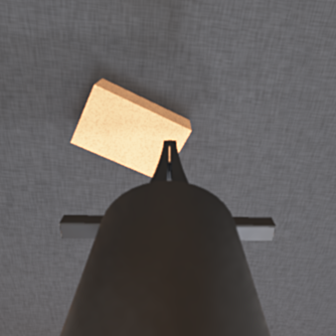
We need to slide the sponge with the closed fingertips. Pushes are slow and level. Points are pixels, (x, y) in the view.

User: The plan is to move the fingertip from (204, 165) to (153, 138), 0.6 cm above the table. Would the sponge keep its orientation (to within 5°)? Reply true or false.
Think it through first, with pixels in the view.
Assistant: In the view, it goes mostly left.
The center of mass is at (132, 130).
The push's line passes through the center of mass.
Pushing left, through the center of mass, slides it with almost no turn.
Answer: true
